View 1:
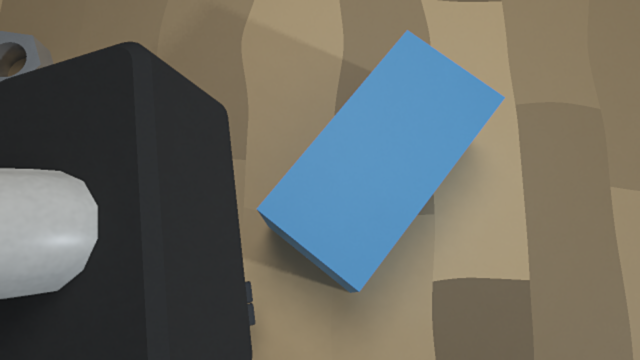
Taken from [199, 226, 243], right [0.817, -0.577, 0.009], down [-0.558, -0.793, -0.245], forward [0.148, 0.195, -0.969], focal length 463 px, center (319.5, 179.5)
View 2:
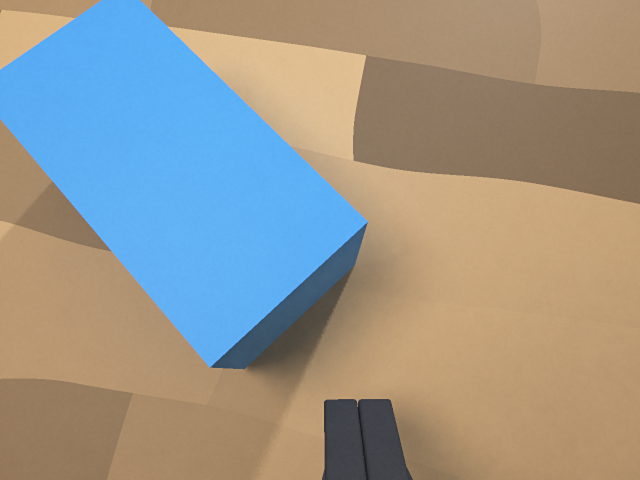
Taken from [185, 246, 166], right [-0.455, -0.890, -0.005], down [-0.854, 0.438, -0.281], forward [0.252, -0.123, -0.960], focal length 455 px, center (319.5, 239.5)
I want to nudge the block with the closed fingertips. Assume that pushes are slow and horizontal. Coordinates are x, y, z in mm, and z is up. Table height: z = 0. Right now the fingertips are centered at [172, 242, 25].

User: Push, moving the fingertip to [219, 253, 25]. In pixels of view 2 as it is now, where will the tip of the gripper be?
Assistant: [255, 283]

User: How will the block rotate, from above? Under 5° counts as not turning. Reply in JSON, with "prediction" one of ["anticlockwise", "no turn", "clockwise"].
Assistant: {"prediction": "no turn"}

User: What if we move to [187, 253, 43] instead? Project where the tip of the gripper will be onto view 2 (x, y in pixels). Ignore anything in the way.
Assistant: [295, 379]

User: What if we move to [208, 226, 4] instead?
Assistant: [344, 287]

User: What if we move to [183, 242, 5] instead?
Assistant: [337, 373]
